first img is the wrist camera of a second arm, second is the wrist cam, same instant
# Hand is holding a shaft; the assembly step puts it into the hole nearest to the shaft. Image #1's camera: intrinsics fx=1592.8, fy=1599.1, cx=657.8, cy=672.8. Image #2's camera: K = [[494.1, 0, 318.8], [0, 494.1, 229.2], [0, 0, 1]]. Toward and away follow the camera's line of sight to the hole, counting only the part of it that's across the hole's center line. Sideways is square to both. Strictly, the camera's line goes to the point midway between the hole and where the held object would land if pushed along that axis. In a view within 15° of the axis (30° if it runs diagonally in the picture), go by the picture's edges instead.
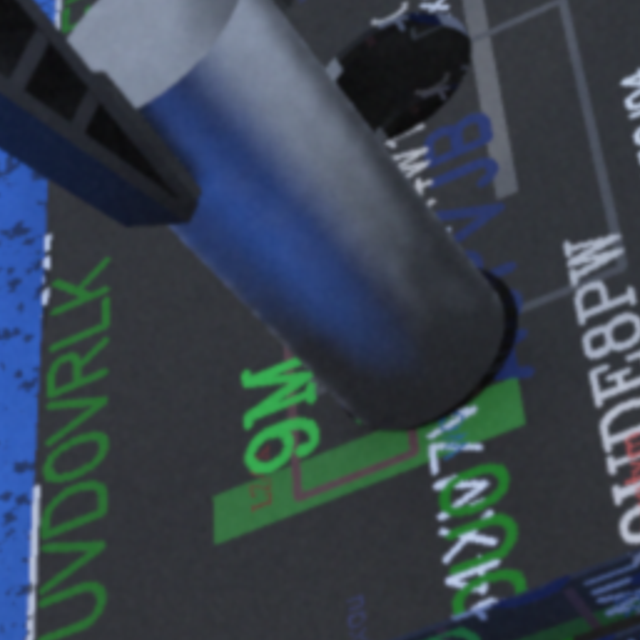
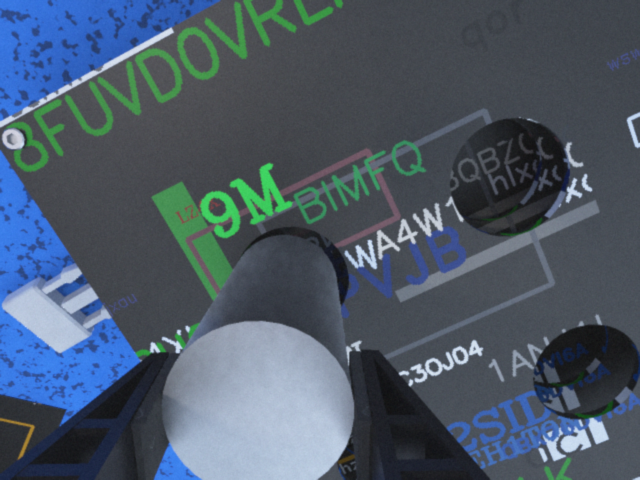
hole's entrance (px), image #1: [424, 346]
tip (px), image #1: [421, 351]
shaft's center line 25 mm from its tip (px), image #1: [330, 245]
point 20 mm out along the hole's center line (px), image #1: [362, 262]
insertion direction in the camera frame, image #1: [0.34, 0.45, 0.82]
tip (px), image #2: [284, 286]
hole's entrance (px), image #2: [292, 281]
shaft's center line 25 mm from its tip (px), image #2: [278, 317]
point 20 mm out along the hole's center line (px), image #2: [288, 310]
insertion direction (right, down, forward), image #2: [-0.01, -0.26, 0.96]
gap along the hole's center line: 1.3 mm
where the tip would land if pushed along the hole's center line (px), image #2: [285, 284]
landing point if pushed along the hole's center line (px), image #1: [425, 356]
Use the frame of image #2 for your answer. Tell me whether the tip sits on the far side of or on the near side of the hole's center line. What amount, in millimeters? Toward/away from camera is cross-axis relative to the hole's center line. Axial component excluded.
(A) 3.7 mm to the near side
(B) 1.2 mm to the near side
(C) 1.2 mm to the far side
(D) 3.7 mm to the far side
C
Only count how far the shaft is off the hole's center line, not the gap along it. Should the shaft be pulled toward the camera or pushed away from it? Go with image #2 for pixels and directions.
pulled
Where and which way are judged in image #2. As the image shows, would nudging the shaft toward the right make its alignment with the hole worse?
No
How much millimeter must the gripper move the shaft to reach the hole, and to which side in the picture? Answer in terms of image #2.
1.9 mm to the right
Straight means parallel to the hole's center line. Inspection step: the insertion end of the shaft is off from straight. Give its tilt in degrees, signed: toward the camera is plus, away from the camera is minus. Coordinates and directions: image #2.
-4°
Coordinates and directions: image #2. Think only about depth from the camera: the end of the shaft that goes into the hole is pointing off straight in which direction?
Away from the camera
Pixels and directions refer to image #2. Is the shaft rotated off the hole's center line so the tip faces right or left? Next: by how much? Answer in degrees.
1° right
